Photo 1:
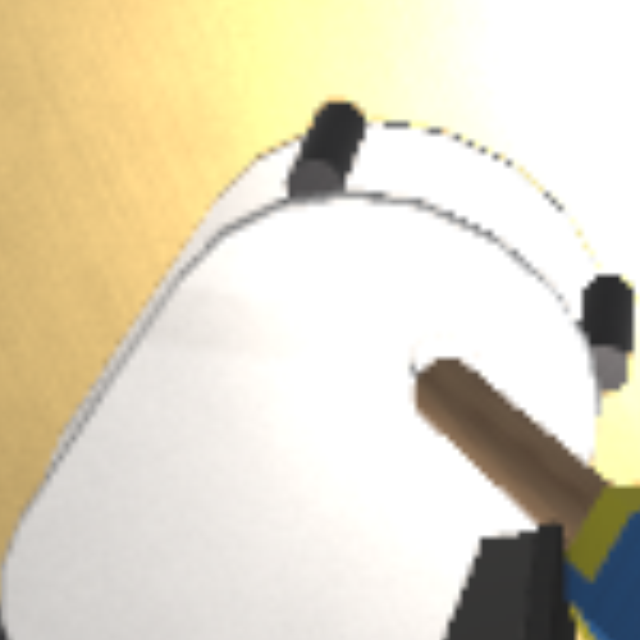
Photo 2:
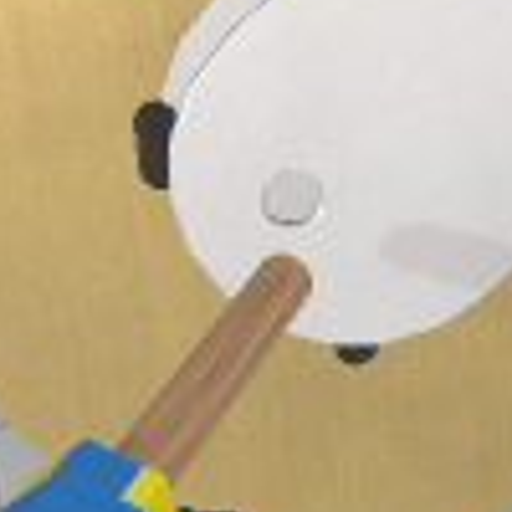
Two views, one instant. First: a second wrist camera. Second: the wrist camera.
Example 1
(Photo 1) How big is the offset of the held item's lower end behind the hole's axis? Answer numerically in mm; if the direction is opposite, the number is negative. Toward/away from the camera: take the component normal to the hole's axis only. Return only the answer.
-4.1

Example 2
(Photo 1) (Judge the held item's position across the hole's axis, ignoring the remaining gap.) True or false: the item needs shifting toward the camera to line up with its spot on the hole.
False

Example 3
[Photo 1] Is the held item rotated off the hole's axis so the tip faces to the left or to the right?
Left

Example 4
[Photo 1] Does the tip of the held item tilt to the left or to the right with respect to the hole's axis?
Left

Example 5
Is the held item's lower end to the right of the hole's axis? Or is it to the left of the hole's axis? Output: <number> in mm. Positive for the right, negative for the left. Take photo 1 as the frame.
+0.3

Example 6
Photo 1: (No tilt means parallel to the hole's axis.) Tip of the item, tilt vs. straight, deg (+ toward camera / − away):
-17°

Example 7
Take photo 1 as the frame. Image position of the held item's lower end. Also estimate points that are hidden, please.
(443, 389)

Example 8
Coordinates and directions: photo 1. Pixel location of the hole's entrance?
(444, 366)

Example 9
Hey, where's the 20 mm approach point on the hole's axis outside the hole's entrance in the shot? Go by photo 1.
(418, 486)

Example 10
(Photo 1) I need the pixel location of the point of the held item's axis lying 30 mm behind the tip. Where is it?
(585, 514)

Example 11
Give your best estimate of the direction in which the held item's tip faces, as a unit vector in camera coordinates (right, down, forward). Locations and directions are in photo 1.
[-0.44, -0.21, 0.88]

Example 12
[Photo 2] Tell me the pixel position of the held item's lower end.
(286, 277)

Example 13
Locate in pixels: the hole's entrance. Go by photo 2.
(292, 200)

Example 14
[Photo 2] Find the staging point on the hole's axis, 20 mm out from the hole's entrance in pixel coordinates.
(319, 280)

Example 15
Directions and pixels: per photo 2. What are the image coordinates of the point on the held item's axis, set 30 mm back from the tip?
(164, 440)

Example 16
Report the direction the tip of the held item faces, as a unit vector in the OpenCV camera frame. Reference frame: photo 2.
[0.45, -0.45, 0.77]

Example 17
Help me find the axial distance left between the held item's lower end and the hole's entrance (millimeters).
11.2 mm

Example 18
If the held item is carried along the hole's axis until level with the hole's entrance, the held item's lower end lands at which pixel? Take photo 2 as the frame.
(273, 233)

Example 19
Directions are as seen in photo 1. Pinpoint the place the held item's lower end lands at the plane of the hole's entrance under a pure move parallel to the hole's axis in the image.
(457, 326)

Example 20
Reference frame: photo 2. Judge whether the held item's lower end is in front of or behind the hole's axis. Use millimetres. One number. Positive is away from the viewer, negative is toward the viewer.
+2.9

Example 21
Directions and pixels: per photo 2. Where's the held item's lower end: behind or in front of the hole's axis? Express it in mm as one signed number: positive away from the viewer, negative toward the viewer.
+2.9
